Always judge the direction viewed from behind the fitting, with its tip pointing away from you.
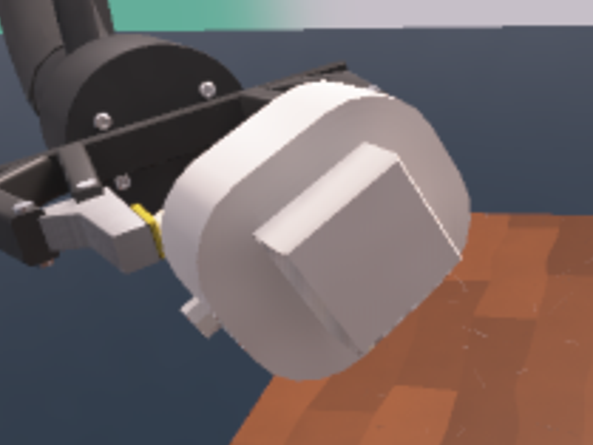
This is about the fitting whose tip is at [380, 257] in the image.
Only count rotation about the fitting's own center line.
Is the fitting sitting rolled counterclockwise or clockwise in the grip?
clockwise
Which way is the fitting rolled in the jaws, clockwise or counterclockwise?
clockwise
